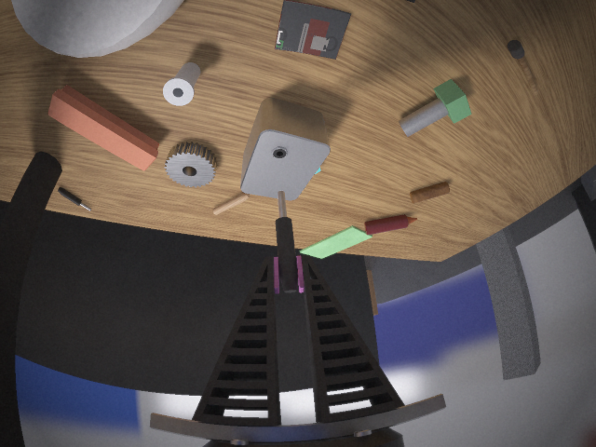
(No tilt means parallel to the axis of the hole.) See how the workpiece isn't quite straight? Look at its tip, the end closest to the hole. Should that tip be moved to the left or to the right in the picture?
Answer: Right

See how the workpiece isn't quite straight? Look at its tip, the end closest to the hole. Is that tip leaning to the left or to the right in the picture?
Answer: Left

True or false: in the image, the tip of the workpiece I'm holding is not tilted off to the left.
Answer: False
